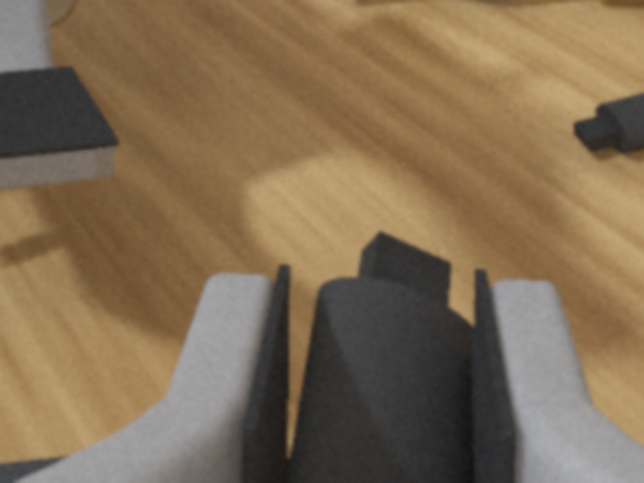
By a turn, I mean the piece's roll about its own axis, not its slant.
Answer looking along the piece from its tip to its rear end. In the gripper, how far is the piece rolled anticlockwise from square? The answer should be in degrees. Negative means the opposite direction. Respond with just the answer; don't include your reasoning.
29
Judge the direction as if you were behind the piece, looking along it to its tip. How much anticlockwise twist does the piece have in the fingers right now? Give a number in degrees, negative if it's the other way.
-29
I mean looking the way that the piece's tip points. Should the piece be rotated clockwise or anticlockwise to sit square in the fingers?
Anticlockwise
